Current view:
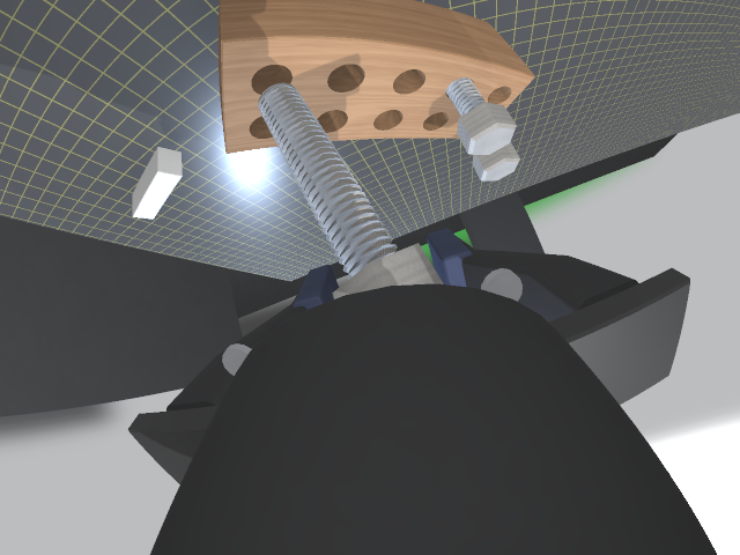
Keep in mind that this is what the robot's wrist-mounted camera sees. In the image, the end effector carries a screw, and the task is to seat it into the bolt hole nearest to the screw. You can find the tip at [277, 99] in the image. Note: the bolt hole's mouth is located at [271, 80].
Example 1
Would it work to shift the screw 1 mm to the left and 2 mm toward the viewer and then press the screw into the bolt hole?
No. That move goes the wrong way. Tilt the screw's rear end 10 degrees to the left and 3 degrees away from the viewer, pivoting on its tip. Shift the screw 1 mm to the left and 2 mm away from the viewer. Then guide it straight in.
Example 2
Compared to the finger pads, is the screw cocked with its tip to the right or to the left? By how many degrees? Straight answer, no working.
left, 14 degrees
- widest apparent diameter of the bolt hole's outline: 42 px
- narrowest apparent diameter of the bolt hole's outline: 30 px
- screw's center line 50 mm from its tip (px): [321, 173]
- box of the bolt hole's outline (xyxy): [251, 64, 292, 95]
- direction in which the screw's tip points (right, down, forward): [-0.47, -0.85, 0.23]
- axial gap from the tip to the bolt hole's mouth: 17 mm
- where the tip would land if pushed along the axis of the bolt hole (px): [272, 78]
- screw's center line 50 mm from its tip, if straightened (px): [300, 184]
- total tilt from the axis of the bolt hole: 11 degrees
